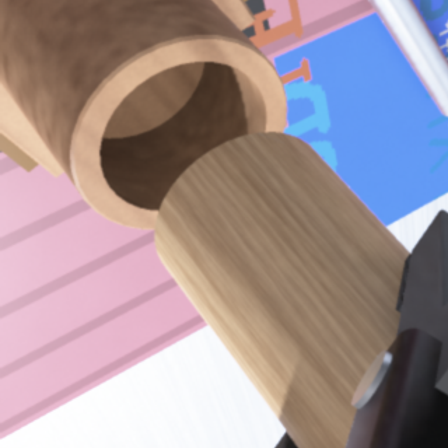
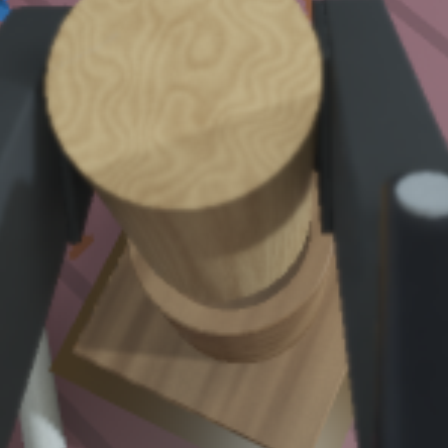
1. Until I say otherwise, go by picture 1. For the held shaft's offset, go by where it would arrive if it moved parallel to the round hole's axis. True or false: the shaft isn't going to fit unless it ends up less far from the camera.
False
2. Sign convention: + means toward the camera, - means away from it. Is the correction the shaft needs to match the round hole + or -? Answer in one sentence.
The correction is -.
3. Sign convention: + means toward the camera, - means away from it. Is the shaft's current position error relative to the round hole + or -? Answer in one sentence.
The error is +.
